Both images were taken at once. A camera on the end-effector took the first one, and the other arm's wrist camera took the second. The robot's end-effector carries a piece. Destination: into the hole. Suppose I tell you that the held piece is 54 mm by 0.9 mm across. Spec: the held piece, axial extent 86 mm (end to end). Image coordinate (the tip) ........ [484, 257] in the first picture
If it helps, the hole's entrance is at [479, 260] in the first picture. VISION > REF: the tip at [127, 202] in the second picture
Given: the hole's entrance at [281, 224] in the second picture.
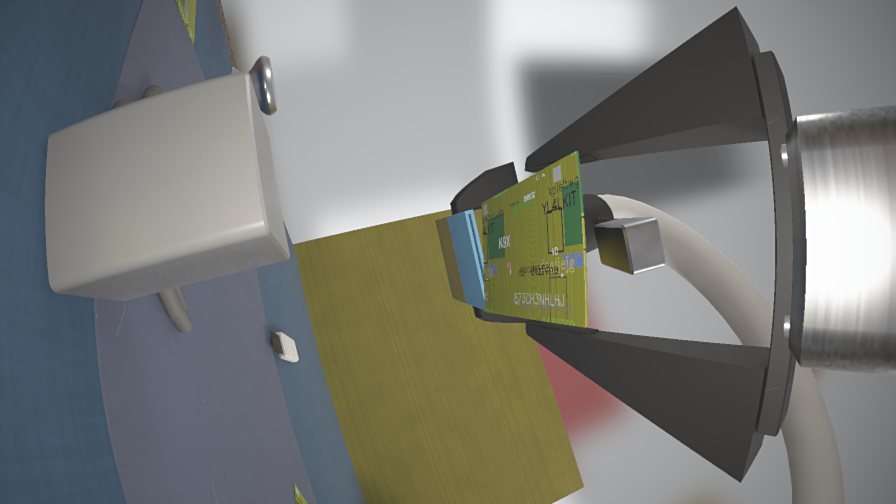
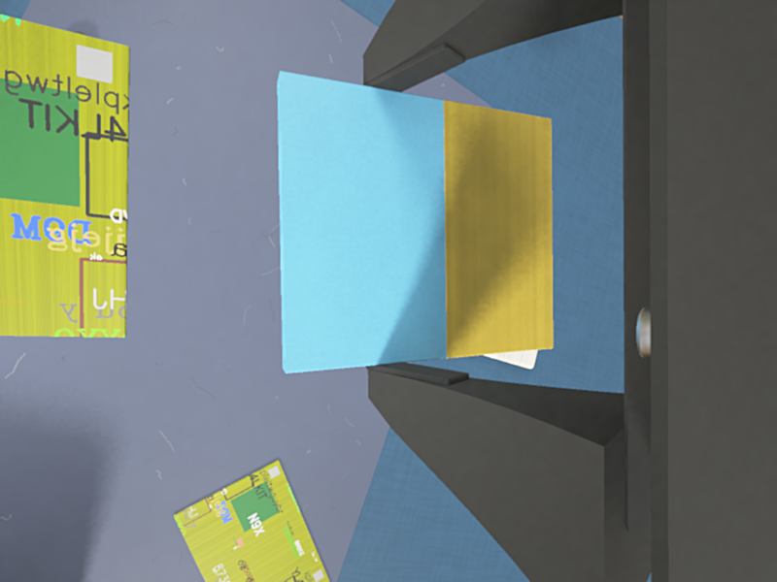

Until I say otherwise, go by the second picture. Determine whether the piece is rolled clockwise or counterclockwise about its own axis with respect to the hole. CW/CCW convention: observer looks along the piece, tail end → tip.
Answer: clockwise

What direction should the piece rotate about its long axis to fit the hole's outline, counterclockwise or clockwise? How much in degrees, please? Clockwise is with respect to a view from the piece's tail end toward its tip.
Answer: 13.2° counterclockwise

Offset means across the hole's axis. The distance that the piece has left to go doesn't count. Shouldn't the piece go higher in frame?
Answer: No

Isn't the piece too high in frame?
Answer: Yes

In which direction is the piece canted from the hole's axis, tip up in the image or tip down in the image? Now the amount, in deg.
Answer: 4.6° down

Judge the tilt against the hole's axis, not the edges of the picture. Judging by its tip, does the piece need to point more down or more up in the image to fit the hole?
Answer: up

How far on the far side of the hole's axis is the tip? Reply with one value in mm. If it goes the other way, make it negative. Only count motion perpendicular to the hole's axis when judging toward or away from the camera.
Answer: 8.1

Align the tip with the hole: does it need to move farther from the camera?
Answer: no

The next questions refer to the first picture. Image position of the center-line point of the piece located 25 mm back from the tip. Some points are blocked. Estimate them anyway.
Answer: [504, 253]

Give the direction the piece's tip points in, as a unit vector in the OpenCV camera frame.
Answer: [-0.27, 0.08, 0.96]

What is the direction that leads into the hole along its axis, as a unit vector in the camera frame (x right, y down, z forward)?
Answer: [-0.28, 0.00, 0.96]

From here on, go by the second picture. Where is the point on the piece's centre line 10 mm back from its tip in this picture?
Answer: [62, 194]

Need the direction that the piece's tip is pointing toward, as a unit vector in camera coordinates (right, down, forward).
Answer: [0.93, 0.06, 0.38]

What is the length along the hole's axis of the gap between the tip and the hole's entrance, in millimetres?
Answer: 27.5

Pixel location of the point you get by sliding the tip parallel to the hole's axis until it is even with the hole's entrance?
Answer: [277, 210]

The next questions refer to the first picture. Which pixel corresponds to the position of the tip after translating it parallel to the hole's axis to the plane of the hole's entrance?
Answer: [466, 256]
